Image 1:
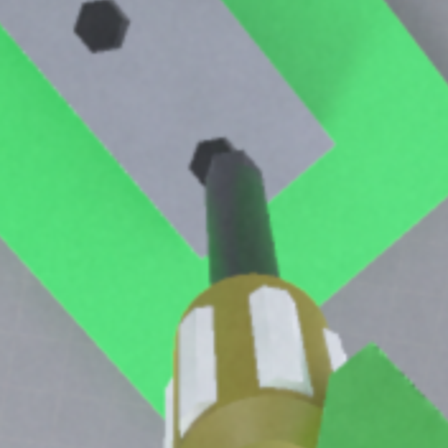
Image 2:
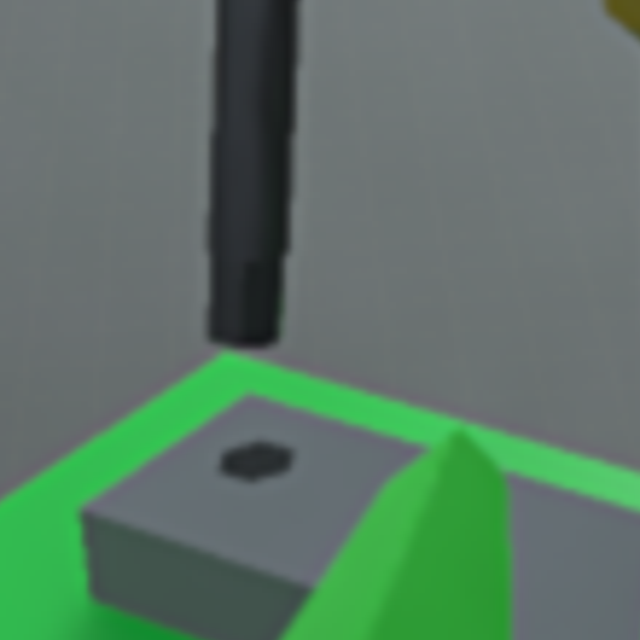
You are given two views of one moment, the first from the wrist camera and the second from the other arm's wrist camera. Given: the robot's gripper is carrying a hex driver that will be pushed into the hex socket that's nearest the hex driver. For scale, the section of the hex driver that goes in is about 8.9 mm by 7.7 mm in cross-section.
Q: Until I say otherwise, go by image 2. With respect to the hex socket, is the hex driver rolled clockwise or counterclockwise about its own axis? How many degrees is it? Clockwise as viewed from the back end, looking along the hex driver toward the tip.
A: counterclockwise, 2°

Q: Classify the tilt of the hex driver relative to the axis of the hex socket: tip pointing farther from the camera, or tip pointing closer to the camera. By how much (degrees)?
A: closer, 9°

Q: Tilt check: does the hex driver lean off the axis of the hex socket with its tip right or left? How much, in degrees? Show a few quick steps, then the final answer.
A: Tip at (245, 339)
30 mm back along its center line: (255, 68)
If it were straight, that would be at (221, 83)
The difference has a component of 35.5 px right
At about 9.67 px/mm, that's 35.5 / 9.67 = 3.7 mm
Its back end leans asin(3.7 / 30) = 7° that way, so its tip points left
So: left, 7°
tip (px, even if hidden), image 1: (232, 175)
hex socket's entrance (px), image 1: (216, 163)
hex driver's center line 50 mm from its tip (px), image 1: (244, 277)
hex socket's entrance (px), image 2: (256, 461)
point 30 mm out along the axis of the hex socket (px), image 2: (234, 215)
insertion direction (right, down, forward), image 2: [0.02, 0.91, 0.42]
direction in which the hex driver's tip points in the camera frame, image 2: [-0.07, 0.96, 0.25]
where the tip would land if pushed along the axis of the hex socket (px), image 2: (256, 461)
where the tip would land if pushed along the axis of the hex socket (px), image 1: (216, 163)
